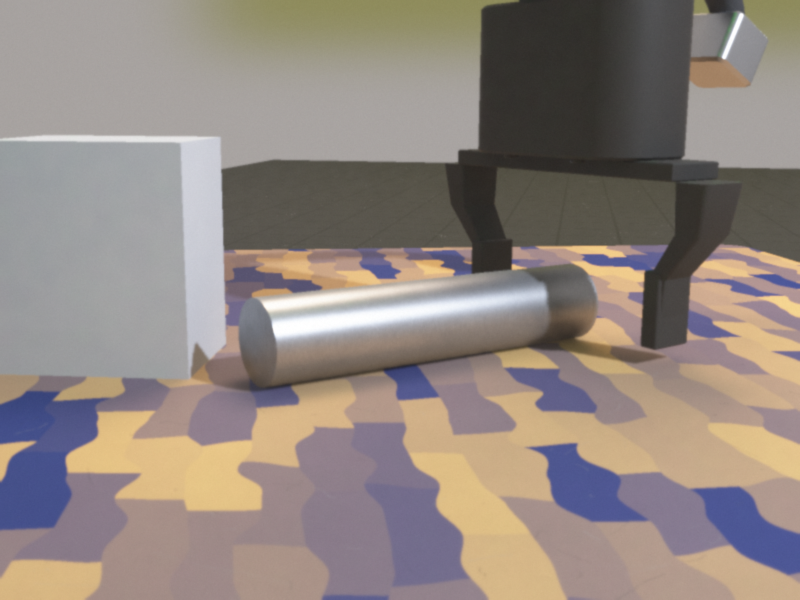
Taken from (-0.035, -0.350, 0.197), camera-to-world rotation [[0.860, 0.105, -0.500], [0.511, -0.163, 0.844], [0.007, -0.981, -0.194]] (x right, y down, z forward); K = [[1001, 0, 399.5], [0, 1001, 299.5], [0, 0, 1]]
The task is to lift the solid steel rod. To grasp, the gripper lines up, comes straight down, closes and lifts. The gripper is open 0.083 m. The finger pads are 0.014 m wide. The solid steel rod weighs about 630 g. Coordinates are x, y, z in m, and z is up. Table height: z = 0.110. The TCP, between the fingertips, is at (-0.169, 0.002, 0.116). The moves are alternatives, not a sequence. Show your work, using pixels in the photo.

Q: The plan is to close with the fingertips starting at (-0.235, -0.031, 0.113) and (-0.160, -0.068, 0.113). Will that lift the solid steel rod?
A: Open fingertips: (375, 325) and (514, 374)
Their height above the table: 0.003 m
Way in: clear.
The fingers overlap it by 0.025 m from their tips.
Width at the pads: 0.027 m
Once gripped, the pads press on it head-on.
Weight: about 630 g
Center of mass: (430, 319), 0.006 m horizontally from the middle of where it's gripped
The pads can hold that.
Answer: Yes

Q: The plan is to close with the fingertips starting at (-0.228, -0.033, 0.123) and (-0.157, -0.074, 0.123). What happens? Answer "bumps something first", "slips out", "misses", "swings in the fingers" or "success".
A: Open fingertips: (388, 302) and (516, 349)
Their height above the table: 0.013 m
Way in: clear.
The fingers overlap it by 0.015 m from their tips.
Width at the pads: 0.028 m
Once gripped, the pads press on it head-on.
Weight: about 630 g
Center of mass: (430, 319), 0.004 m horizontally from the middle of where it's gripped
The pads can hold that.
Answer: success
